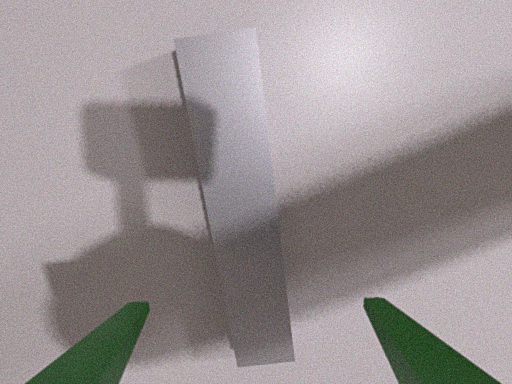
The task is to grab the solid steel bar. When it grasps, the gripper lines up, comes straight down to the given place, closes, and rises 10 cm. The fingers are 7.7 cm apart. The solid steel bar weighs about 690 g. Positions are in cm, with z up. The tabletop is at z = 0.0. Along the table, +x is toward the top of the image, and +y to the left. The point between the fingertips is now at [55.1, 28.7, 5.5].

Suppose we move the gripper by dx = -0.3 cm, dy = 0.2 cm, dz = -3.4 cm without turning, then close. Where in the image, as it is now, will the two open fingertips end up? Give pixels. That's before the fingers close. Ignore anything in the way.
[170, 262] and [333, 259]

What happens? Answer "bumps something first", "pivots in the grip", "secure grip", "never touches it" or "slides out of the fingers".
never touches it

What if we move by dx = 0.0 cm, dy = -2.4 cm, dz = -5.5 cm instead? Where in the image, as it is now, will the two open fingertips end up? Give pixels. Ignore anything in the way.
[228, 237] and [371, 234]

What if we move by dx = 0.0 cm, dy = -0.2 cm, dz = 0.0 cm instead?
[153, 305] and [368, 301]

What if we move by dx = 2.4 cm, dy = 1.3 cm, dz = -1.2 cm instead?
[118, 228] and [324, 225]

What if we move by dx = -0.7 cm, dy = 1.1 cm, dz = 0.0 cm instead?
[122, 321] and [332, 318]

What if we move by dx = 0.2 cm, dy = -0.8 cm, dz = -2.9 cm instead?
[188, 259] and [359, 256]

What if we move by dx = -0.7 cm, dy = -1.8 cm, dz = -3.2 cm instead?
[211, 272] and [374, 270]
